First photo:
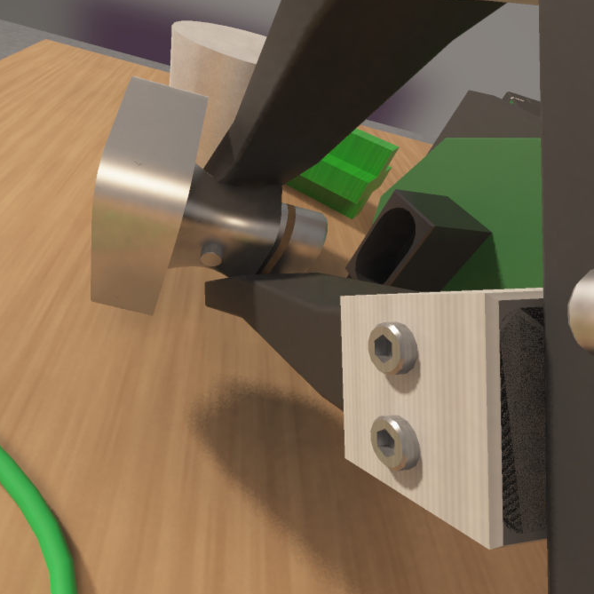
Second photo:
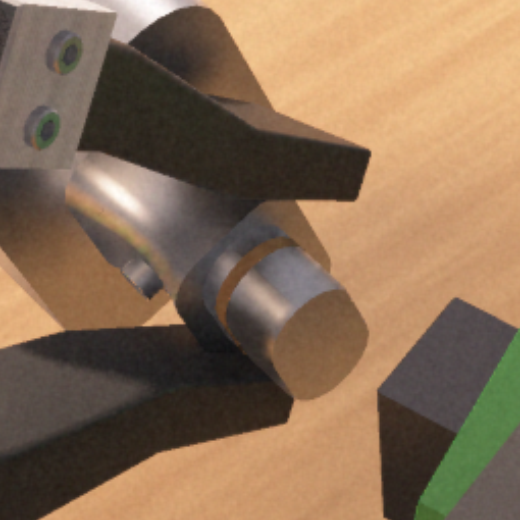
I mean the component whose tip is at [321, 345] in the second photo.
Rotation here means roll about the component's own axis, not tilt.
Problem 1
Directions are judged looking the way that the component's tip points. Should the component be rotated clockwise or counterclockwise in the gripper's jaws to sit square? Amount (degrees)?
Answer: Clockwise, 31°

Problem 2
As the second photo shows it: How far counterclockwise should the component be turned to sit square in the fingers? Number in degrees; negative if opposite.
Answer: +31

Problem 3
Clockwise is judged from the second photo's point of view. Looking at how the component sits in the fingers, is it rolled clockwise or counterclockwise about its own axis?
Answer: Clockwise

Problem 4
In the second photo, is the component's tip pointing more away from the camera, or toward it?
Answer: Toward

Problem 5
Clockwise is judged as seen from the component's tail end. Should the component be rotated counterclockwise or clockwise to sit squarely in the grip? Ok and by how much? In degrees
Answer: Clockwise, 31°
